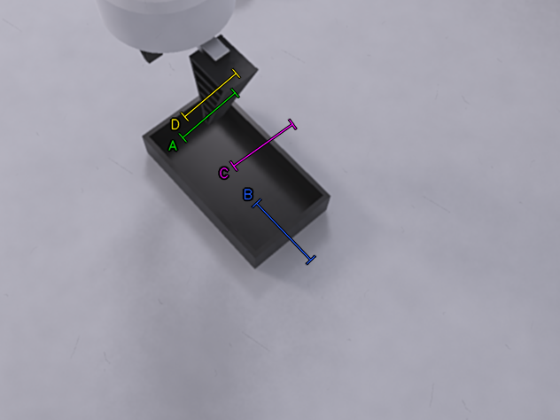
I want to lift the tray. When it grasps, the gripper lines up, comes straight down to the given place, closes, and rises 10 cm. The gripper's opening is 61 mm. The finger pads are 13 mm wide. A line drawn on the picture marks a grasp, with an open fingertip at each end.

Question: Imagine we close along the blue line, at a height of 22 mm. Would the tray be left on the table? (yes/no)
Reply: no
